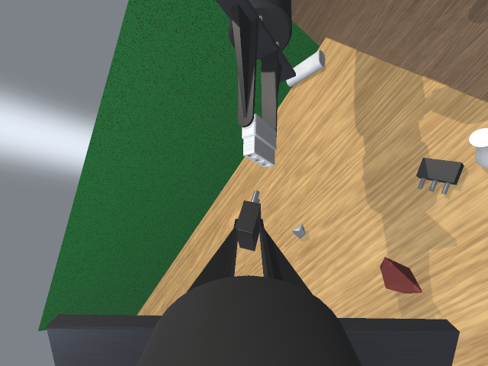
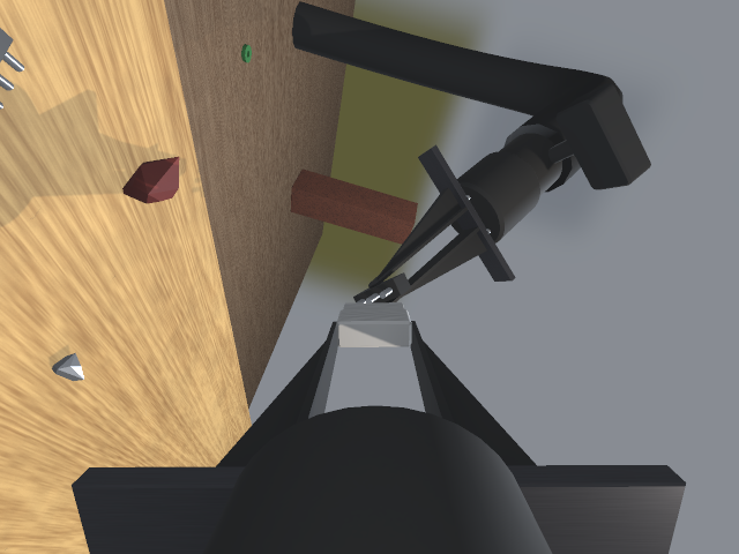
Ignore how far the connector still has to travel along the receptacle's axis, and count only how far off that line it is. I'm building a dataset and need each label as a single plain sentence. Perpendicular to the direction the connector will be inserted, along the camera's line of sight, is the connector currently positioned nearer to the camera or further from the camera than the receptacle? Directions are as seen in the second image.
It is positioned further from the camera.
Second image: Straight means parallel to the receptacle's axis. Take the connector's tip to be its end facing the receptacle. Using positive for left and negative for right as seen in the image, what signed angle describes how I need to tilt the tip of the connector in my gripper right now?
-24°
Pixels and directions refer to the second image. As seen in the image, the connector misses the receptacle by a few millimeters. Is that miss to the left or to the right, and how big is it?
To the left, 3.5 mm
